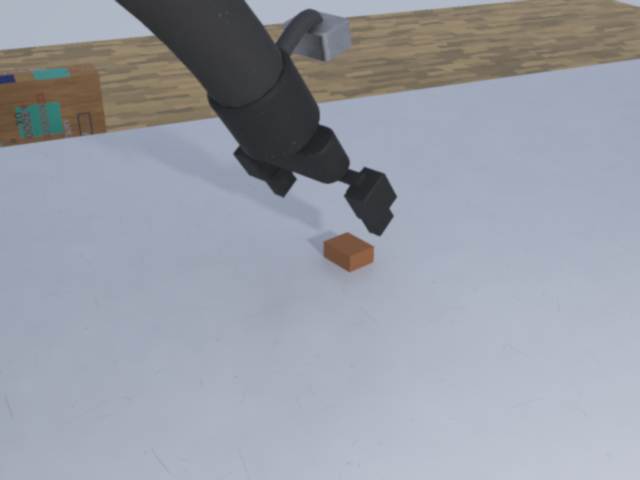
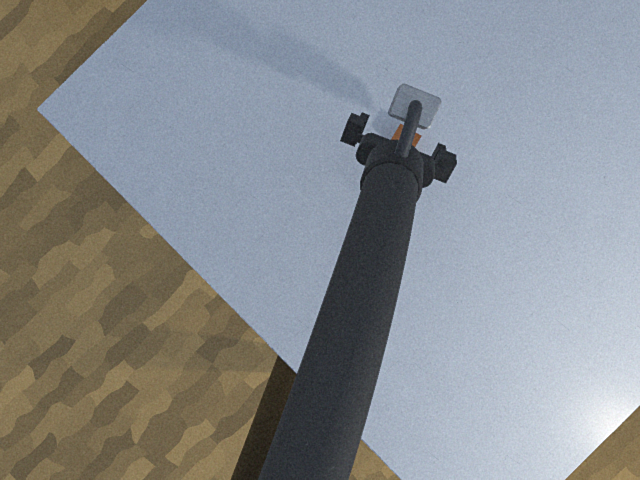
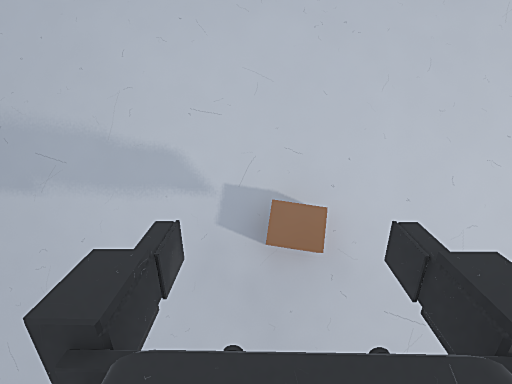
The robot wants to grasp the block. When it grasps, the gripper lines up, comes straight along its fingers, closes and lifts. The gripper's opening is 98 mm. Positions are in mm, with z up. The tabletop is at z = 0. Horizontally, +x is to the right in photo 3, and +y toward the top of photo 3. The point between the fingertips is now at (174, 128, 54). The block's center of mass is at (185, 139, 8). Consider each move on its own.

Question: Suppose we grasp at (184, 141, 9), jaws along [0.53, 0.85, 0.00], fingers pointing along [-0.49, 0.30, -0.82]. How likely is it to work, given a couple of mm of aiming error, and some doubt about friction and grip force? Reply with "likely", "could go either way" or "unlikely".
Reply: likely

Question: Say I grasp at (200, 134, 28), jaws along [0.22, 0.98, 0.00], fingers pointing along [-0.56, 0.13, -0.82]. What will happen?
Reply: The fingers miss it, and close on air.

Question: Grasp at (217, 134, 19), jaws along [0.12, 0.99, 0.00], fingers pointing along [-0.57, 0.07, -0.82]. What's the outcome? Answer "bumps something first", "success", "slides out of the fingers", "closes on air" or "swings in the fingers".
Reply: closes on air

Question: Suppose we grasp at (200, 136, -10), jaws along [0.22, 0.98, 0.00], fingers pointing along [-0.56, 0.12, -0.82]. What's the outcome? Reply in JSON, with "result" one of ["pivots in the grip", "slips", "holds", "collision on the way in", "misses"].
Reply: {"result": "collision on the way in"}
